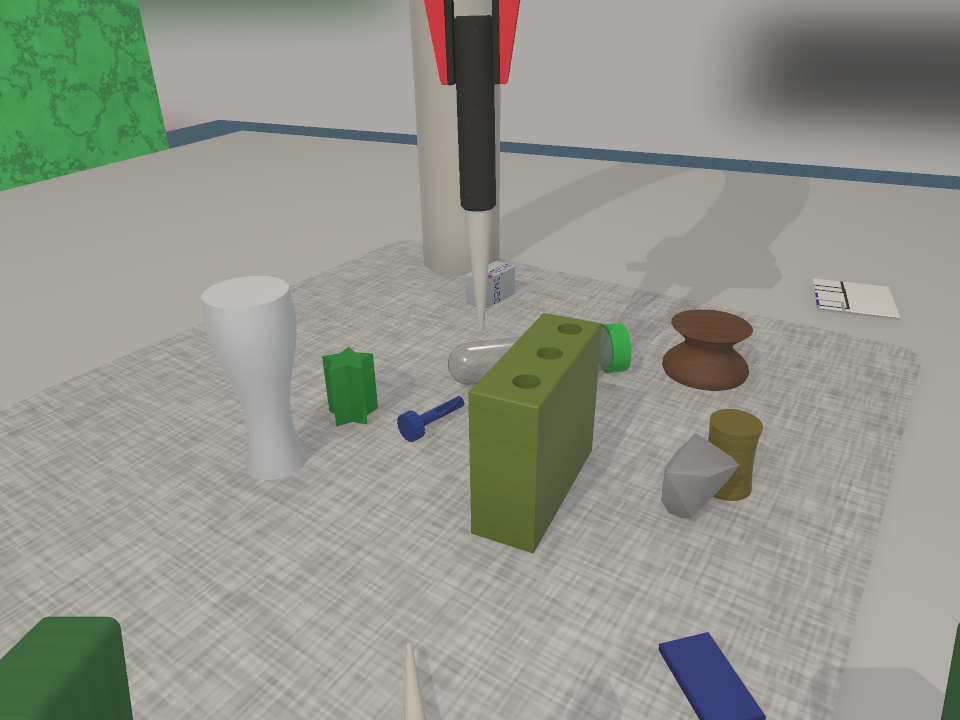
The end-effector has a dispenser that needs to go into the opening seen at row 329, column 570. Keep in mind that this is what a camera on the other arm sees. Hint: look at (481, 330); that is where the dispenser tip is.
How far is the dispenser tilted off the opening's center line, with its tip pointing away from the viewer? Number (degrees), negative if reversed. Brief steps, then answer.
If it were straight, the dispenser would be seen about 64° from end-on
It's seen about 66° from end-on
Its rear end leans 66 - 64 = 2° away from the viewer, so its tip points toward the viewer
Answer: -2

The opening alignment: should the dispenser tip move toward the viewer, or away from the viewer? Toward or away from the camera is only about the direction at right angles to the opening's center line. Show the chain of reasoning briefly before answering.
Tip at (481, 330), opening at (570, 329)
Gap along the axis ≈ 8.7 mm
Pushed straight in, it lands at (481, 349)
Its miss has a component of 22.8 px toward the viewer
Scale that way ≈ 1.1 px/mm
Offset = 22.8 / 1.1 = 20.7 mm
Answer: away

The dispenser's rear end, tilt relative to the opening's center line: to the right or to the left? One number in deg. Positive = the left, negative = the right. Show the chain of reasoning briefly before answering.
Tip at (481, 330)
50 mm back along its center line: (478, 202)
If it were straight, that would be at (480, 203)
The difference has a component of 2.2 px to the left
At about 2.79 px/mm, that's 2.2 / 2.79 = 0.8 mm
Its rear end leans asin(0.8 / 50) = 1° that way, so its tip points to the right
Answer: +1

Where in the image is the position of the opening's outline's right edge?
(582, 329)

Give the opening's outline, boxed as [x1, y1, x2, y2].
[557, 323, 582, 334]

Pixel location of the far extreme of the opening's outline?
(569, 323)

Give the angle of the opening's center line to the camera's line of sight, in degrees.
64°

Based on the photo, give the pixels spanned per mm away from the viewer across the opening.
1.0
